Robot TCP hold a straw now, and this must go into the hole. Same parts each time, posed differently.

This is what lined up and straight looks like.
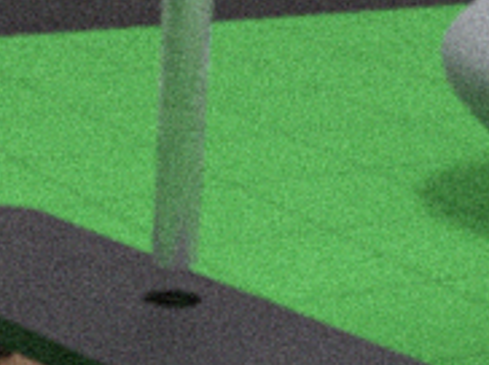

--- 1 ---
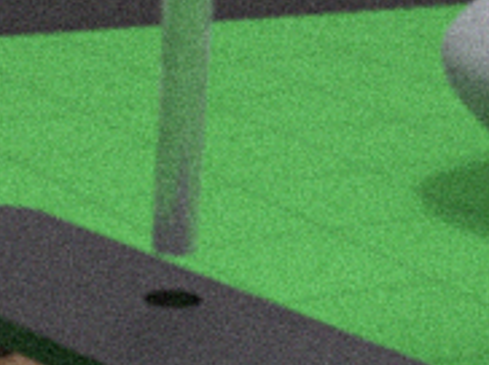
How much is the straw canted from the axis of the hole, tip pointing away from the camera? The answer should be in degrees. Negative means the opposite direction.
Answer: 5

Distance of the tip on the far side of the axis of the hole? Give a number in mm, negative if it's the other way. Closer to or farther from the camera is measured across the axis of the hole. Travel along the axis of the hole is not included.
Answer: 6
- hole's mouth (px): (172, 299)
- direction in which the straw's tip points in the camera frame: [-0.05, 0.88, 0.47]
